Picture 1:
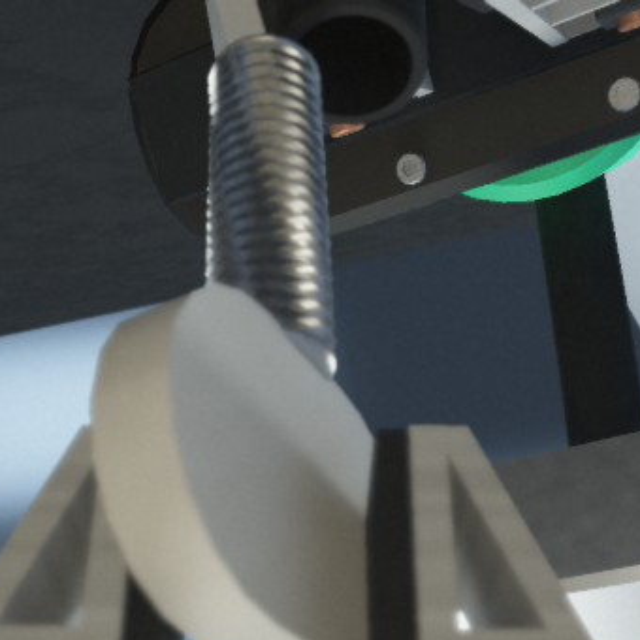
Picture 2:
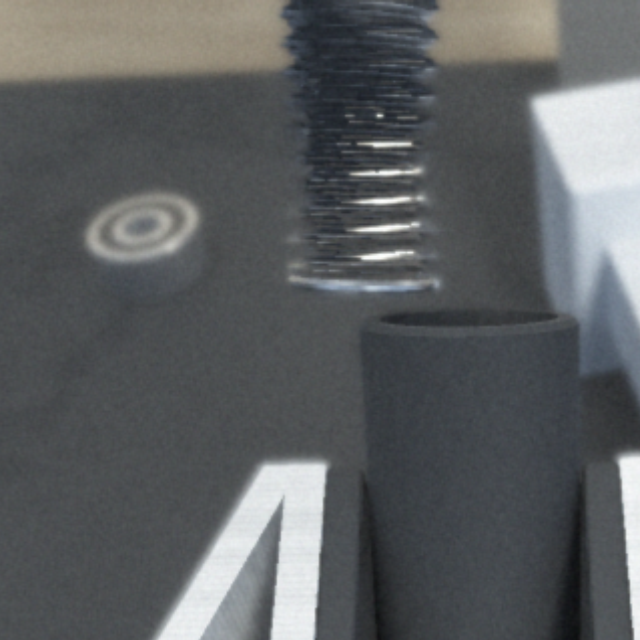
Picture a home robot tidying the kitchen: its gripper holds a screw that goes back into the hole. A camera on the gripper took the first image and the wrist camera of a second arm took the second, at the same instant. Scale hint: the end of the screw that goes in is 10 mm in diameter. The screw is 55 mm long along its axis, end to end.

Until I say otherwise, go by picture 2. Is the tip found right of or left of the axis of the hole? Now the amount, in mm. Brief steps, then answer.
Tip at (364, 288), hole at (469, 317)
Gap along the axis ≈ 1.6 mm
Pushed straight in, it lands at (365, 313)
Its miss has a component of 103.6 px left
Scale that way ≈ 15.97 px/mm
Offset = 103.6 / 15.97 = 6.5 mm
=> 6.5 mm left
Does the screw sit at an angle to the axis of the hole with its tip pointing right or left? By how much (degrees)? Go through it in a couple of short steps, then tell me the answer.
Tip at (364, 288)
10 mm back along its center line: (361, 120)
If it were straight, that would be at (354, 120)
The difference has a component of 7.1 px right
At about 16.48 px/mm, that's 7.1 / 16.48 = 0.4 mm
Its tail end leans asin(0.4 / 10) = 2° that way, so its tip points left
=> 2° left
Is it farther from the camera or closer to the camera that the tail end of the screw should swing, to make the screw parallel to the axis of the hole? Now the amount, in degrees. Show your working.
If it were straight, the screw would be seen about 86° from end-on
It's seen about 86° from end-on
Its tail end leans 86 - 86 = 0°
=> 0°
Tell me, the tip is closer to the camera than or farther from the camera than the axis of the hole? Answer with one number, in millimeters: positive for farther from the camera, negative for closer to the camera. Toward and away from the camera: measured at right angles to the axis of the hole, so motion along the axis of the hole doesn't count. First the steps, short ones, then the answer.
Picture 2: tip at (364, 288), hole at (469, 317)
Picture 1: tip at (264, 78), hole at (351, 68)
Let g be the gap along the axis, d the offset away from picture 2's camera, and s the offset to the right in picture 2
s ≈ -6.5 mm
In picture 2 it looks 1.9 mm out along the axis: 1.0 g + 0.1 d = 1.9
In picture 1 it looks 0.6 mm out along the axis: 0.65 g - 0.67 d - 0.35 s = 0.6
Solving: g = 1.5 mm, d = 4.0 mm
=> 4.0
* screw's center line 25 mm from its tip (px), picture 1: (269, 303)
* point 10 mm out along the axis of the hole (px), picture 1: (352, 151)
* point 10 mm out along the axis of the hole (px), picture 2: (464, 143)
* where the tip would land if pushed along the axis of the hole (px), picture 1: (265, 66)
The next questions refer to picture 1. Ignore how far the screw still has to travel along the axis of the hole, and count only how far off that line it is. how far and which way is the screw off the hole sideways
7.6 mm left
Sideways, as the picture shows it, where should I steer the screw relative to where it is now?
Further right
